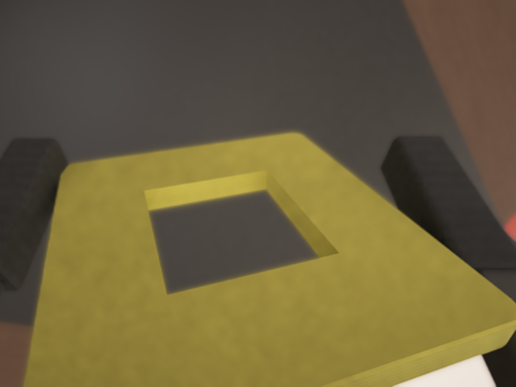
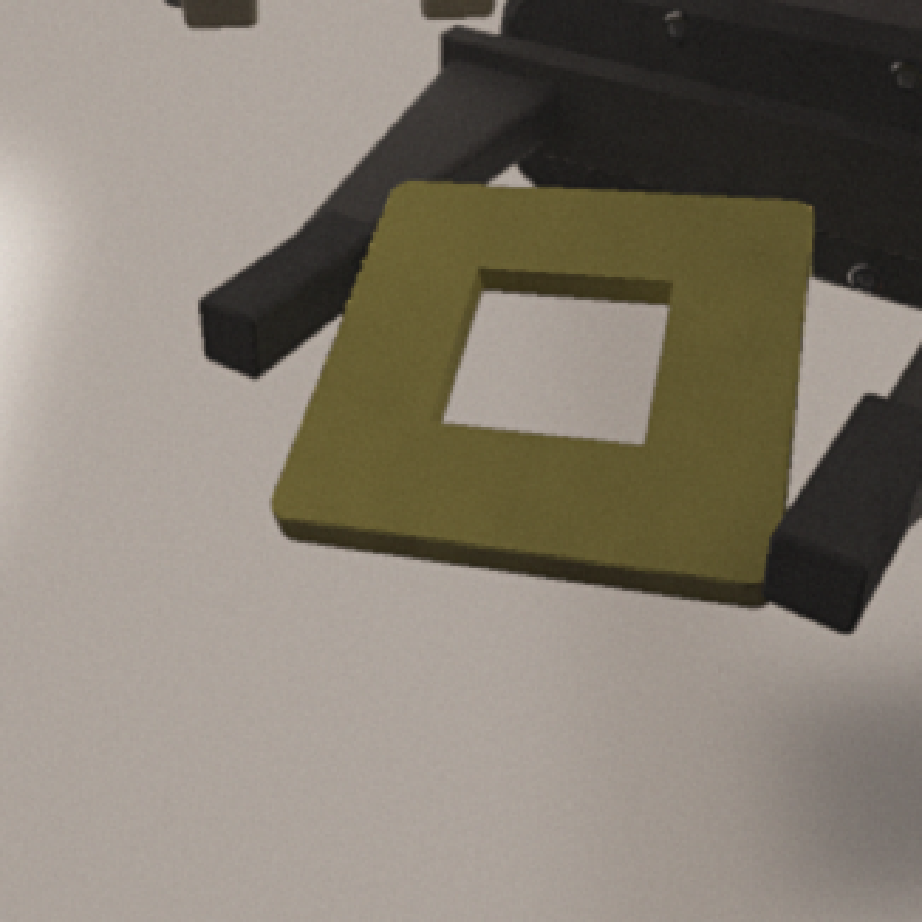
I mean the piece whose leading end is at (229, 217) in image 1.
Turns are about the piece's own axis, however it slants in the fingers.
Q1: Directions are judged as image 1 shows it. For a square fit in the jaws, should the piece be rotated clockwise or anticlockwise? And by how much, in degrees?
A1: clockwise, 18 degrees
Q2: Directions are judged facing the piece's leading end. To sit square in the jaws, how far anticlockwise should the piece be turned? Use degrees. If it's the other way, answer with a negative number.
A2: -18
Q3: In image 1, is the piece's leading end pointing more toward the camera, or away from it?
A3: toward
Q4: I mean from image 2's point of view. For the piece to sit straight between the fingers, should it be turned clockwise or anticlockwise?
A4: clockwise
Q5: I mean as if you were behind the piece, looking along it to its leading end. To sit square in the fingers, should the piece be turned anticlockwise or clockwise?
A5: anticlockwise
